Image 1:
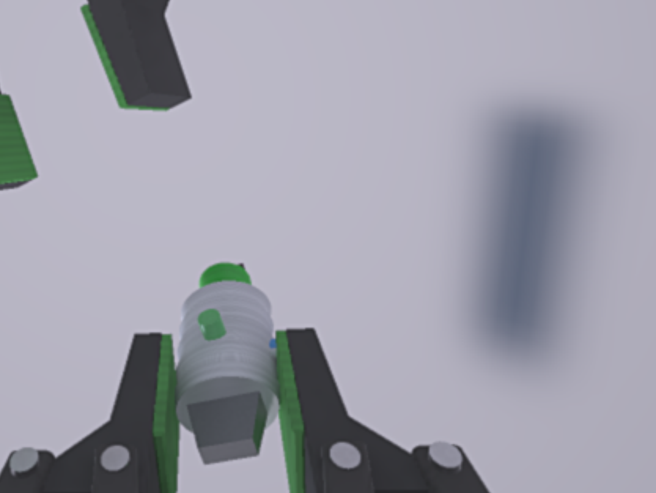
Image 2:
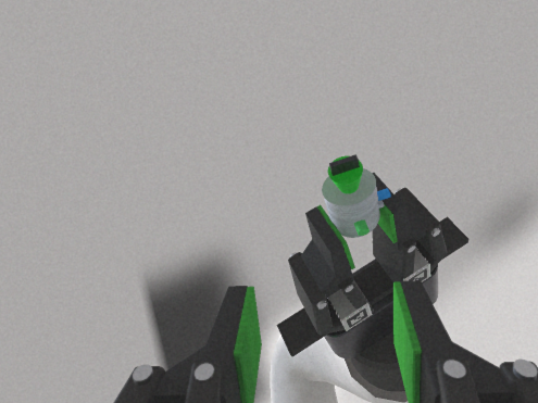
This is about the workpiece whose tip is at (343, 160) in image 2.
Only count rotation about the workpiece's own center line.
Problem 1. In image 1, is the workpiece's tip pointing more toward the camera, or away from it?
Away
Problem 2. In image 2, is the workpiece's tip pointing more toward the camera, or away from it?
Toward
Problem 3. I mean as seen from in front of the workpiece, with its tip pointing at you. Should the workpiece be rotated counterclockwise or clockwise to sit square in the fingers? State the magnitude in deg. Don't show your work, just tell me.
14 degrees counterclockwise
